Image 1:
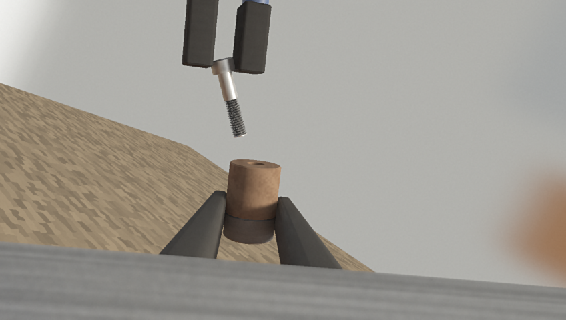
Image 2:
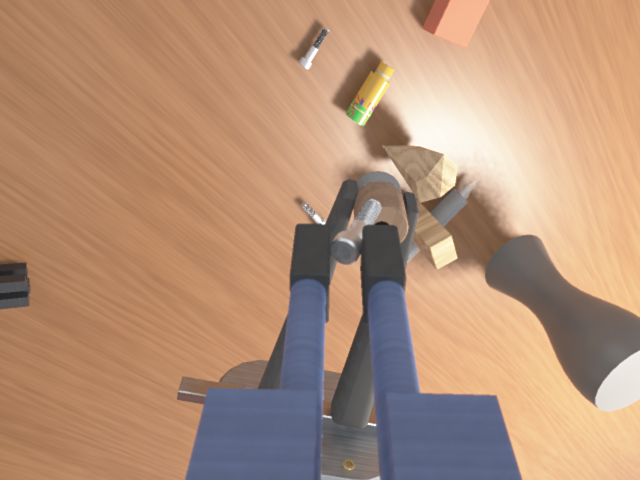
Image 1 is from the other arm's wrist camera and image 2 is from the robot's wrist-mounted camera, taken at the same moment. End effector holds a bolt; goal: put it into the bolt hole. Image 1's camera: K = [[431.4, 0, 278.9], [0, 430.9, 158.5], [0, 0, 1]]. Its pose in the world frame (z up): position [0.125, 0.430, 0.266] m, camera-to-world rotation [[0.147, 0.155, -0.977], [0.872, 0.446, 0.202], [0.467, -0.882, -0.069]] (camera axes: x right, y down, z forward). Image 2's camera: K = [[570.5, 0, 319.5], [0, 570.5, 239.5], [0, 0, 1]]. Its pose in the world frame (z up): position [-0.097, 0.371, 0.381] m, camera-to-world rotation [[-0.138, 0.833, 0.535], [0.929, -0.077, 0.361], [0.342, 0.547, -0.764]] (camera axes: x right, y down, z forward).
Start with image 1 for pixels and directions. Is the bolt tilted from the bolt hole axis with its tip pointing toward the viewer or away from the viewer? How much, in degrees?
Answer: Away, 4°
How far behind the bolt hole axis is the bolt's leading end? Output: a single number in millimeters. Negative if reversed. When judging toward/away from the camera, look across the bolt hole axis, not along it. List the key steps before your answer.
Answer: Image 1: tip at (240, 135), bolt hole at (255, 163)
Image 2: tip at (373, 206), bolt hole at (381, 229)
Let g be the gap along the axis, d the offset away from image 1's camera, and s the offset to the right in image 1
s ≈ -6.0 mm
In image 1 it looks 8.8 mm out along the axis: 0.99 g + 0.16 d = 8.8
In image 2 it looks -6.6 mm out along the axis: 0.52 g - 0.79 d + 0.32 s = -6.6
Solving: g = 7.2 mm, d = 10.6 mm
Answer: 10.6
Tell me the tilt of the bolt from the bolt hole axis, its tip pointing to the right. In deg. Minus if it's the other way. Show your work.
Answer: Tip at (240, 135)
20 mm back along its center line: (225, 77)
If it were straight, that would be at (246, 76)
The difference has a component of 20.2 px to the left
At about 3.05 px/mm, that's 20.2 / 3.05 = 6.6 mm
Its back end leans asin(6.6 / 20) = 19° that way, so its tip points to the right
Answer: 19
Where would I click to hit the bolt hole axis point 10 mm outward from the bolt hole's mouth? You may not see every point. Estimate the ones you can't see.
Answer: (259, 132)
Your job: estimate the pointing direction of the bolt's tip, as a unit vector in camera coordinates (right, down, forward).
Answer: [0.22, 0.95, 0.21]
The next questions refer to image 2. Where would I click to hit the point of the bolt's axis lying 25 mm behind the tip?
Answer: (344, 251)
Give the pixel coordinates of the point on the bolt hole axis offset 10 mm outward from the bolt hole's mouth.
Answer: (383, 246)
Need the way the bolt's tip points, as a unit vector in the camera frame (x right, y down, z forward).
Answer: [0.36, -0.49, 0.80]
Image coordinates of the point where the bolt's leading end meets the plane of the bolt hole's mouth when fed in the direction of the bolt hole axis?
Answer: (371, 194)
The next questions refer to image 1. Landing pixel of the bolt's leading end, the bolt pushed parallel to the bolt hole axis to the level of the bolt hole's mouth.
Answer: (237, 156)
